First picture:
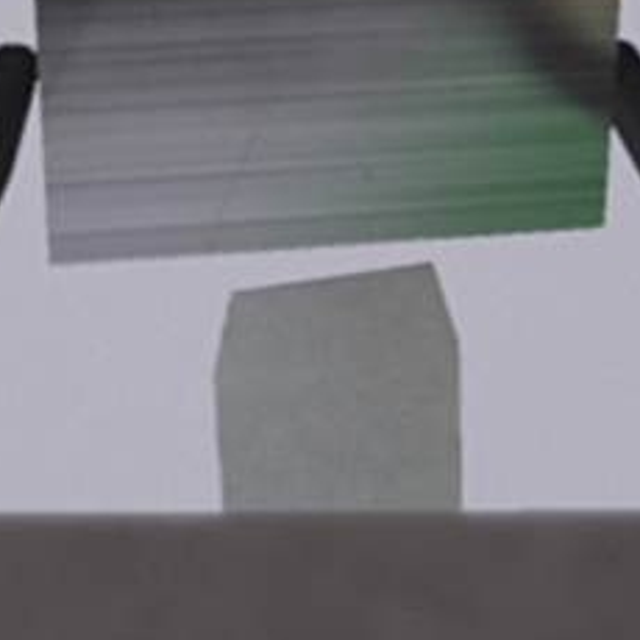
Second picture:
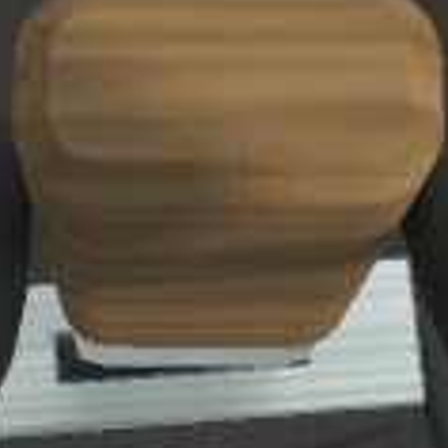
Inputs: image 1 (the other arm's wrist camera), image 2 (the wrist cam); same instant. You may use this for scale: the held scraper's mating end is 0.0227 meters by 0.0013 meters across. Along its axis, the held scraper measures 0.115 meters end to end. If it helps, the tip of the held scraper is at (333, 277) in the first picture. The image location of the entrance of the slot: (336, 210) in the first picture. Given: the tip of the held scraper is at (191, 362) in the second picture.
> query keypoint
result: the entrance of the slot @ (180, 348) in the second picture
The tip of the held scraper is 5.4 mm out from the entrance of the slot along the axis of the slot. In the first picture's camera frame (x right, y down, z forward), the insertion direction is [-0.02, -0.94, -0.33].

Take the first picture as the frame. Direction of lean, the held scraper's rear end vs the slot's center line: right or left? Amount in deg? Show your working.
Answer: Tip at (333, 277)
10 mm back along its center line: (337, 379)
If it were straight, that would be at (332, 378)
The difference has a component of 5.3 px right
At about 11.13 px/mm, that's 5.3 / 11.13 = 0.5 mm
Its rear end leans asin(0.5 / 10) = 3° that way, so its tip points left
Answer: 3° right
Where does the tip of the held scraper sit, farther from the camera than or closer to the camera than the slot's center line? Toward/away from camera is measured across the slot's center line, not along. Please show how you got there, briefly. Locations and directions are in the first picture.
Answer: Tip at (333, 277), slot at (336, 210)
Gap along the axis ≈ 5.4 mm
Pushed straight in, it lands at (334, 221)
Its miss has a component of 11.7 px closer to the camera
Scale that way ≈ 4.67 px/mm
Offset = 11.7 / 4.67 = 2.5 mm
Answer: Closer
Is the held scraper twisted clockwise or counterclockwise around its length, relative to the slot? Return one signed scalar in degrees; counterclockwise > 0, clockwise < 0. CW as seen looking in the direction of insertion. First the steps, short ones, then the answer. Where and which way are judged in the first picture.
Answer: Across its tip, its midline runs from (233, 292) to (431, 263)
Matched to the slot, that would run from (231, 289) to (434, 266)
So it's rolled about 5° clockwise
Answer: -5
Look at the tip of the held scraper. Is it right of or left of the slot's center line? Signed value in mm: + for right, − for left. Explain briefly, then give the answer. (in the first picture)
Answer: Tip at (333, 277), slot at (336, 210)
Gap along the axis ≈ 5.4 mm
Pushed straight in, it lands at (334, 221)
Its miss has a component of 1.9 px left
Scale that way ≈ 11.43 px/mm
Offset = 1.9 / 11.43 = 0.2 mm
Answer: -0.2
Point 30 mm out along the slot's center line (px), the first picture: (333, 500)
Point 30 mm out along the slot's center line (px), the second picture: (196, 293)
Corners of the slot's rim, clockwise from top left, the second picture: (56, 335), (301, 316), (305, 361), (59, 380)
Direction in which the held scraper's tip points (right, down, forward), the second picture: [0.02, 0.17, 0.98]
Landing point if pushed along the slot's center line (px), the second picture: (189, 370)
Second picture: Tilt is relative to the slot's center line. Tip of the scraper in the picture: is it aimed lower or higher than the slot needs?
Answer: higher
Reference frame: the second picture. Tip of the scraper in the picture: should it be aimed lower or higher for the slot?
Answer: lower
